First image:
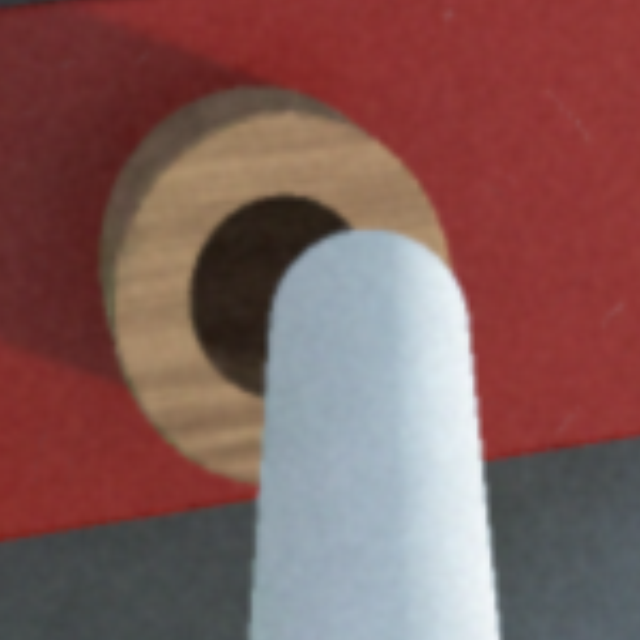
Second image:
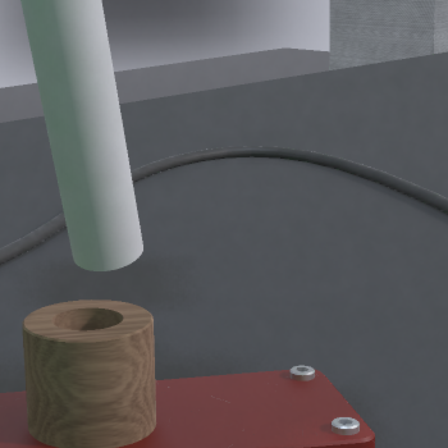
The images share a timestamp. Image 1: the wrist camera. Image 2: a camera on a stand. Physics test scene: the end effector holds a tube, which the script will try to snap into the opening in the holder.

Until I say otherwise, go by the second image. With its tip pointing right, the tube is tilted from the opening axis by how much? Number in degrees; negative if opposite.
7
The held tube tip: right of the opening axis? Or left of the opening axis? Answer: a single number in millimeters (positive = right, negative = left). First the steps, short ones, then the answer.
Tip at (108, 251), opening at (87, 318)
Gap along the axis ≈ 14.0 mm
Pushed straight in, it lands at (110, 318)
Its miss has a component of 23.3 px right
Scale that way ≈ 4.9 px/mm
Offset = 23.3 / 4.9 = 4.8 mm
So: 4.8
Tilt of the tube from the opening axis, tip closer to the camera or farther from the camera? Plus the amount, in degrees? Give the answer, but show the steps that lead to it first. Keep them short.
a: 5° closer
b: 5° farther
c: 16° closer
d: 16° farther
If it were straight, the tube would be seen about 75° from end-on
It's seen about 59° from end-on
Its rear end leans 75 - 59 = 16° closer to the camera, so its tip points farther from the camera
So: d
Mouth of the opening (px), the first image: (283, 296)
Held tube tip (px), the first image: (368, 327)
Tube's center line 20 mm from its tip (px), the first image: (371, 474)
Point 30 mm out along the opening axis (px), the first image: (330, 371)
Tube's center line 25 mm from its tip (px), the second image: (87, 141)
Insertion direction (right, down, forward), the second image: [0.05, 0.96, 0.27]
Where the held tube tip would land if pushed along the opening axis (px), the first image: (343, 295)
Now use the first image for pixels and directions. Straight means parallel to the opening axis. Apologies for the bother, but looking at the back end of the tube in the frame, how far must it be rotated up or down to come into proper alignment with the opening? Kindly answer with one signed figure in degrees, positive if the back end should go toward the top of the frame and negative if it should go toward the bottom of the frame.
+16°
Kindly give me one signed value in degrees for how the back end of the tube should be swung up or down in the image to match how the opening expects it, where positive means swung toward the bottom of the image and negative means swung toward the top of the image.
-16°
